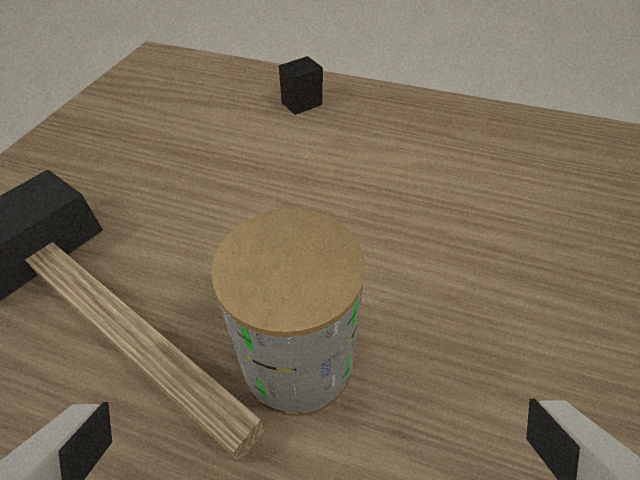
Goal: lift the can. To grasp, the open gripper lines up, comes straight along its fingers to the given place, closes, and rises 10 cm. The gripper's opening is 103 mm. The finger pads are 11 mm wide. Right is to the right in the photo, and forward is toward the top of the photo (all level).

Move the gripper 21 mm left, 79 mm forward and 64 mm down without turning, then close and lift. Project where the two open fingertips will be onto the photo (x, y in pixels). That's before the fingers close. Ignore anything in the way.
(169, 294) and (382, 292)

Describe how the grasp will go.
It's held firmly, and lifts cleanly.
